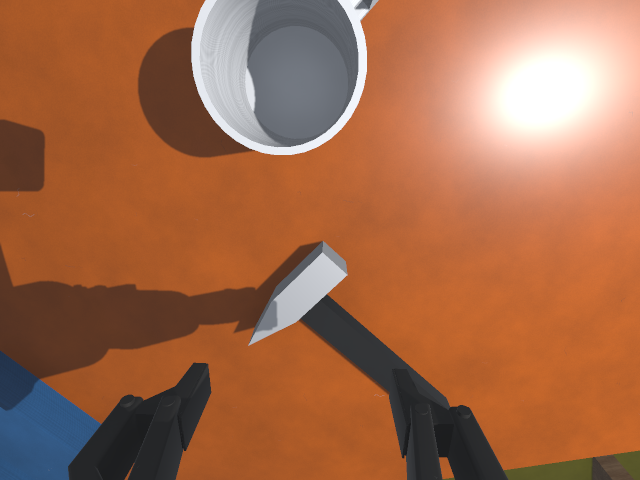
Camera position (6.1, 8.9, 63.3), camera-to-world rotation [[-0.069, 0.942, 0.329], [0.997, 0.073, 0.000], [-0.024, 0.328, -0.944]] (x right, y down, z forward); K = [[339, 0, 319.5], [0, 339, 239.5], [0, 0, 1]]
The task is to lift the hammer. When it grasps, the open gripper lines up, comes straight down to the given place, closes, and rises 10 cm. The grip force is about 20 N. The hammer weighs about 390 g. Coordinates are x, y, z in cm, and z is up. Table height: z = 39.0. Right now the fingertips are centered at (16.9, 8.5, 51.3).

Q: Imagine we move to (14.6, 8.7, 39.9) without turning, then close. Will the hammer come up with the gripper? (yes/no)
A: no

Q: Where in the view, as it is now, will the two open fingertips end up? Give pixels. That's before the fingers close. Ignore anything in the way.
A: (262, 242) and (370, 245)

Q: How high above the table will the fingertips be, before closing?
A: 0.9 cm

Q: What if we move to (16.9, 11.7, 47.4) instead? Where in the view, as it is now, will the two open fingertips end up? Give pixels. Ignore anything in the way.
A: (291, 331) and (436, 335)

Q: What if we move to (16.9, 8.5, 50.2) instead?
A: (217, 360) and (386, 365)

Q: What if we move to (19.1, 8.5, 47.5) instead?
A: (233, 361) and (373, 365)
